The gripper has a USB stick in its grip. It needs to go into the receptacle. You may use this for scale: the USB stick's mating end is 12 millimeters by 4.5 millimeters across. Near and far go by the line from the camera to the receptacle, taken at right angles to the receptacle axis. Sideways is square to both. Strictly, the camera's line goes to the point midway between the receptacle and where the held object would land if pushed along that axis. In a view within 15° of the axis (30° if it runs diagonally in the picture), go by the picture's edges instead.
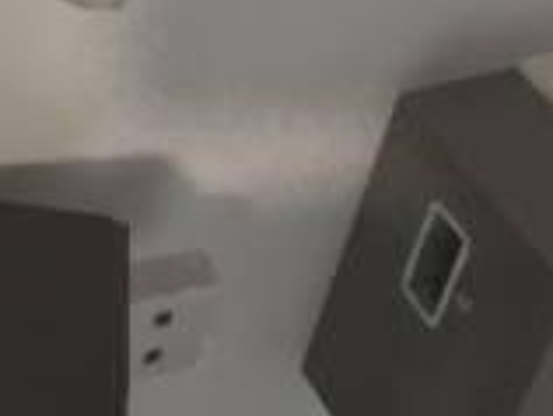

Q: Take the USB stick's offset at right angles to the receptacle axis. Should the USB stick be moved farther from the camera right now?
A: Yes
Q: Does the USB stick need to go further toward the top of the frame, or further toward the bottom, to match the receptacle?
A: Further toward the bottom
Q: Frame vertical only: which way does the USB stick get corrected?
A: Toward the bottom
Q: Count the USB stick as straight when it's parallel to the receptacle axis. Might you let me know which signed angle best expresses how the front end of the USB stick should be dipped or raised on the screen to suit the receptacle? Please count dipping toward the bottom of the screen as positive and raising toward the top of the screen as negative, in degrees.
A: -4°
